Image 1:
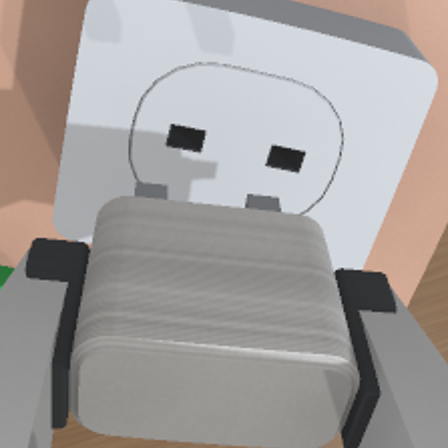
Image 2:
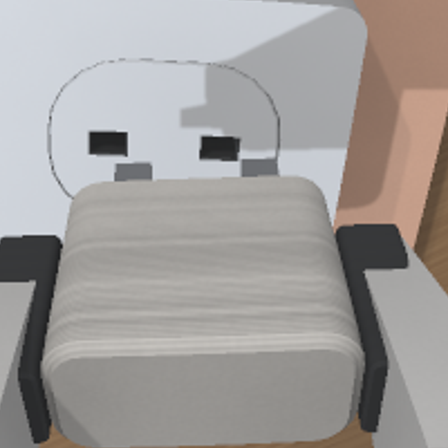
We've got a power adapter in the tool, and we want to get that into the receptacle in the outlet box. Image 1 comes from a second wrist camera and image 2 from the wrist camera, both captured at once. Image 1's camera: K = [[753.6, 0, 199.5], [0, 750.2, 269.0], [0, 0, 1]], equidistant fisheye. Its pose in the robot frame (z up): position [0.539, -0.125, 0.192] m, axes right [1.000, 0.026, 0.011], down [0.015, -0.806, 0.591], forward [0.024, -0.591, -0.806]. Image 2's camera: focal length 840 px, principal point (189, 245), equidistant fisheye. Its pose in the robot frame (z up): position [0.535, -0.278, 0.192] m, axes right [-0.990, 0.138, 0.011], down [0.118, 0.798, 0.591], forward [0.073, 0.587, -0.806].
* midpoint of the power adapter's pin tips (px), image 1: (206, 196)
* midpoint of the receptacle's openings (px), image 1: (236, 148)
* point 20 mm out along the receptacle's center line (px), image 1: (241, 196)
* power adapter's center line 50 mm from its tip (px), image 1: (212, 373)
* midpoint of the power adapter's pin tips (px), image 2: (196, 168)
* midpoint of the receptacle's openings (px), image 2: (163, 145)
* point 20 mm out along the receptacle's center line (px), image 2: (162, 201)
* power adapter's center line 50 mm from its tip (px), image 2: (202, 367)
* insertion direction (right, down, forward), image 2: [-0.01, -0.59, 0.81]
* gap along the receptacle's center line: 15.4 mm
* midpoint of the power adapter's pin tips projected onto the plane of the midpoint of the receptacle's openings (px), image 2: (194, 128)
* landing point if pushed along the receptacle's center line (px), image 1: (205, 160)
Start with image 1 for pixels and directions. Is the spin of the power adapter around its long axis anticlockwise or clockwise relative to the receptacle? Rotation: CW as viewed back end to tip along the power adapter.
anticlockwise
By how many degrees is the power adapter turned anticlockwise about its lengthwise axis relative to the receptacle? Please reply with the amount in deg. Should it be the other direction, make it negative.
+5
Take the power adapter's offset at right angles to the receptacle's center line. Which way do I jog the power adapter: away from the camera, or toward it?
toward
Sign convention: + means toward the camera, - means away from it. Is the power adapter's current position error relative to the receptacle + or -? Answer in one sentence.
The error is -.
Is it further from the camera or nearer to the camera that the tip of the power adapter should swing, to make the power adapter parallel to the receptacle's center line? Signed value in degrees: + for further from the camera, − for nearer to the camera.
0
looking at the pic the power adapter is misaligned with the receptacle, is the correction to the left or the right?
to the right
